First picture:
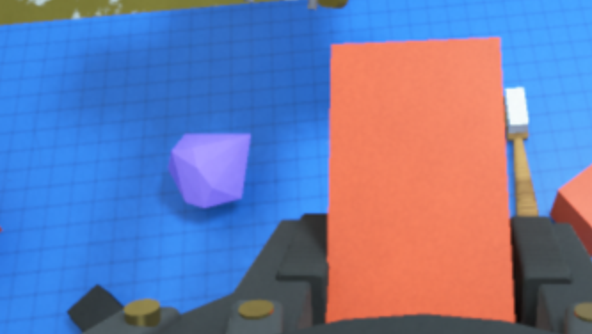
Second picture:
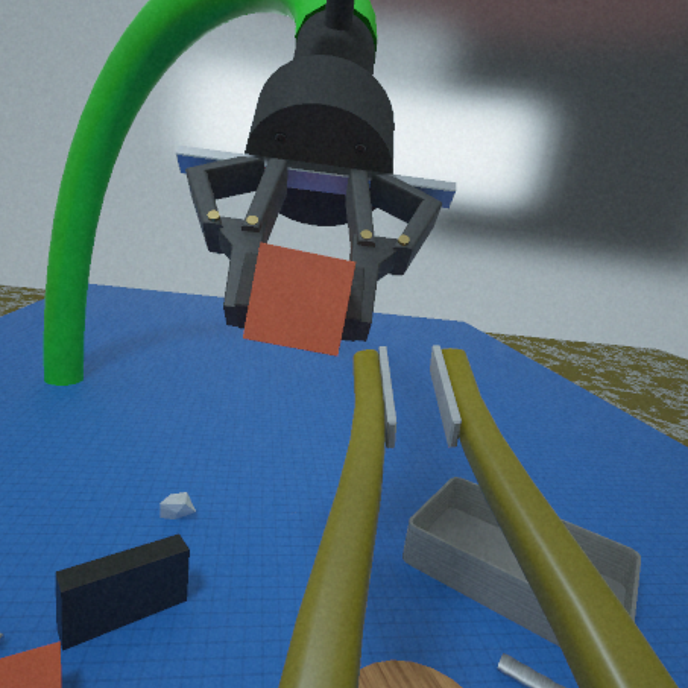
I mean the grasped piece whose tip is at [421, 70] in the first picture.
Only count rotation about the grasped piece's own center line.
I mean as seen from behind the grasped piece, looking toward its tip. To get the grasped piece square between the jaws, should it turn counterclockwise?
no
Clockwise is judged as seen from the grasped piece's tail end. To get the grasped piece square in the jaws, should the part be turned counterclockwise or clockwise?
clockwise
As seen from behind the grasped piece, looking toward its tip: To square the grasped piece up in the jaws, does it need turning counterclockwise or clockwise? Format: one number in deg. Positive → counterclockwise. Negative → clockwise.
-4
